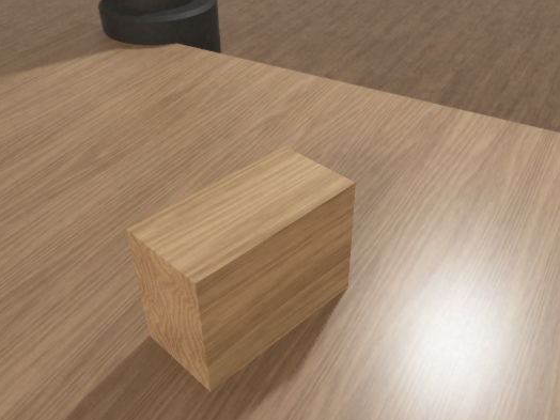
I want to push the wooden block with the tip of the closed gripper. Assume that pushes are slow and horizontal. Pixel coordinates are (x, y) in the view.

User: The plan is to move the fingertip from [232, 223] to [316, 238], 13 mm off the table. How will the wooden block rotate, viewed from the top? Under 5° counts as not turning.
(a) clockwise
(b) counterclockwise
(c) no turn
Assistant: a
